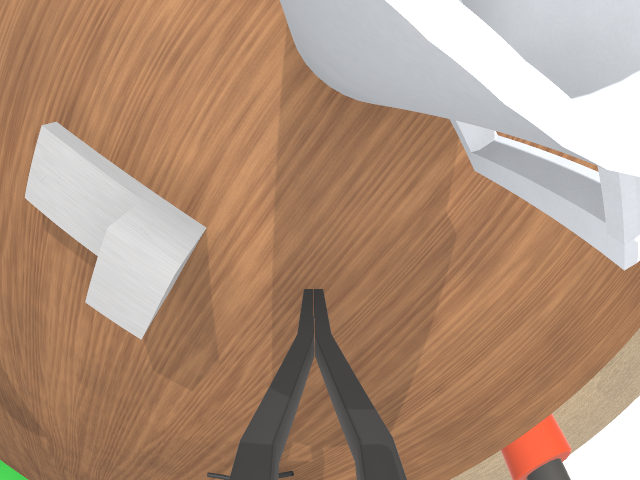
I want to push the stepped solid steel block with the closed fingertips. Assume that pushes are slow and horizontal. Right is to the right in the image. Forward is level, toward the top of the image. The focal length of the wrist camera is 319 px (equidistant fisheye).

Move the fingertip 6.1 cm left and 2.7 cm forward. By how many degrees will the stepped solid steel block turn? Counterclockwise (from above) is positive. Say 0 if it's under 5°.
0

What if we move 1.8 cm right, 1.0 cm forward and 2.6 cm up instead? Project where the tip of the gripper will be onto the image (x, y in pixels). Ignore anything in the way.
(364, 320)

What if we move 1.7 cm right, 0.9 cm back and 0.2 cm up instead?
(350, 318)

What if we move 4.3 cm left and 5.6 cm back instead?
(237, 378)

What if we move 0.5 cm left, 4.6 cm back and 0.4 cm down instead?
(304, 364)

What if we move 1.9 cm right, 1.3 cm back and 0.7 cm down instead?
(353, 312)

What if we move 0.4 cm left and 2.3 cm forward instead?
(302, 254)
